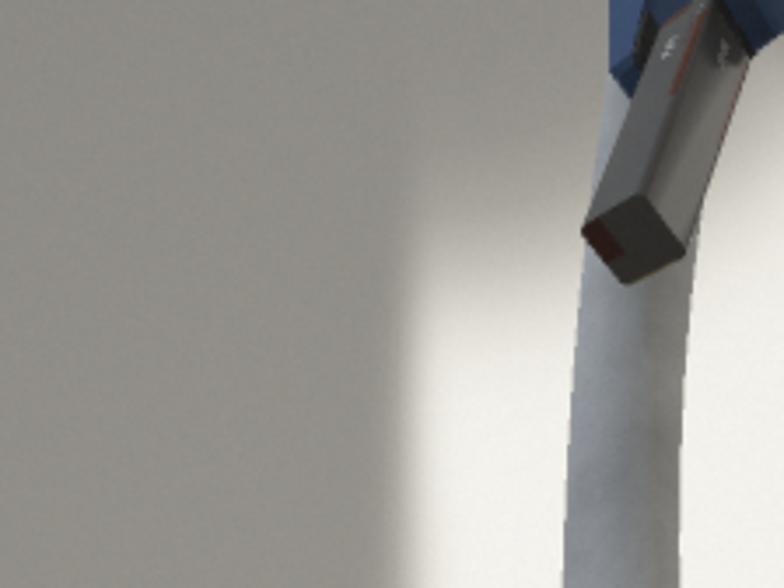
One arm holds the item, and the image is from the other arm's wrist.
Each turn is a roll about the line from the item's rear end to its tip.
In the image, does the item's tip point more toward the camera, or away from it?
toward
